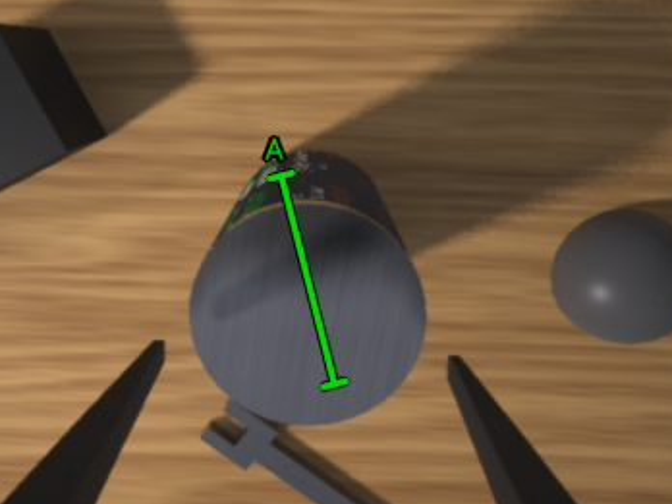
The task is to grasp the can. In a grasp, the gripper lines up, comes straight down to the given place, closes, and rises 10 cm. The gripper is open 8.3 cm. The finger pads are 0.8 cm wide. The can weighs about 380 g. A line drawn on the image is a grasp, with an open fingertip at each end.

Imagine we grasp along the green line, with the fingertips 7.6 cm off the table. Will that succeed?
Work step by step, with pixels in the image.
Open fingertips: (281, 175) and (334, 384)
Way in: clear.
The fingers overlap it by 3.4 cm from their tips.
Width at the pads: 7.3 cm
Once gripped, the pads press on it head-on.
Weight: about 380 g
Center of mass: (309, 260), 0.0 cm horizontally from the middle of where it's gripped
The pads can hold that.
Answer: Yes
